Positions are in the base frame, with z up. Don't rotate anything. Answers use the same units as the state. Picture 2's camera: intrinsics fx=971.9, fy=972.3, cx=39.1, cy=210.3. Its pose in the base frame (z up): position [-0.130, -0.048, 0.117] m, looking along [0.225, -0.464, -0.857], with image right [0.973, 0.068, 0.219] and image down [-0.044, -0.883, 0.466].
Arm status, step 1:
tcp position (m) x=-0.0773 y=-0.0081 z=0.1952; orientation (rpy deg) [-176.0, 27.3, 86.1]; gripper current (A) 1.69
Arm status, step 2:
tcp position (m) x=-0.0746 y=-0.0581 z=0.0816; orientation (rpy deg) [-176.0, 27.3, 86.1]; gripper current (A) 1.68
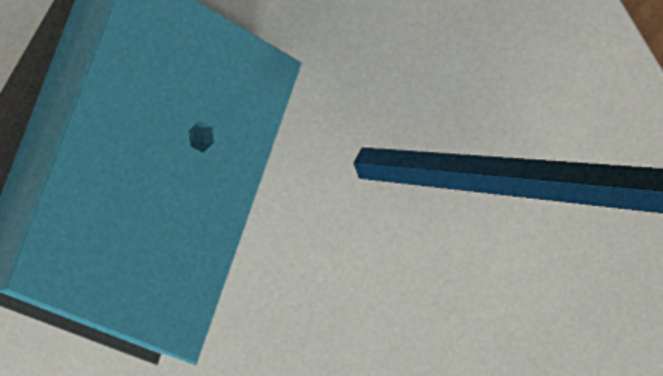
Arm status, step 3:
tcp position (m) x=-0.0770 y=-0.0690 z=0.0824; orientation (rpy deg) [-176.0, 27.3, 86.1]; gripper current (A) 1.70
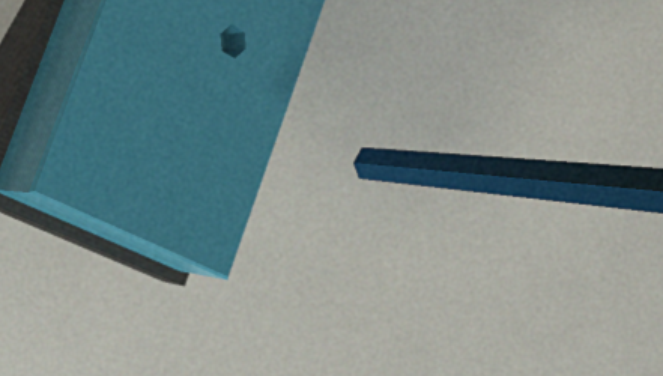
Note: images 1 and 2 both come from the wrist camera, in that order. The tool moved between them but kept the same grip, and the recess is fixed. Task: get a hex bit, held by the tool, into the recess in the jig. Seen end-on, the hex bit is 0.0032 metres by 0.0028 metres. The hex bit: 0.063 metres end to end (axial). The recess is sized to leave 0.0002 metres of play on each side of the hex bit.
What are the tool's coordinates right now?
x=-0.0770 y=-0.0690 z=0.0824
